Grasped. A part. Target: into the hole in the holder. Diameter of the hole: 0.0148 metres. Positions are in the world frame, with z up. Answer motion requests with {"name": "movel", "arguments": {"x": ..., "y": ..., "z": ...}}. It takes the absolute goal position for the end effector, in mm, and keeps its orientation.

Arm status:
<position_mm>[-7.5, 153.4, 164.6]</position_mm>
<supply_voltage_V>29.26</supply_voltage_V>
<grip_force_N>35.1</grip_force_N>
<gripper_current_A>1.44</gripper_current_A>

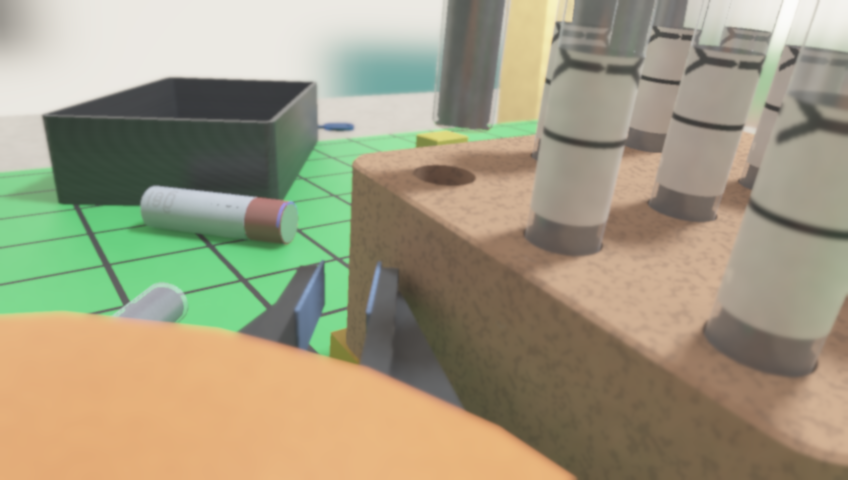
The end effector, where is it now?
[-7.5, 153.4, 164.6]
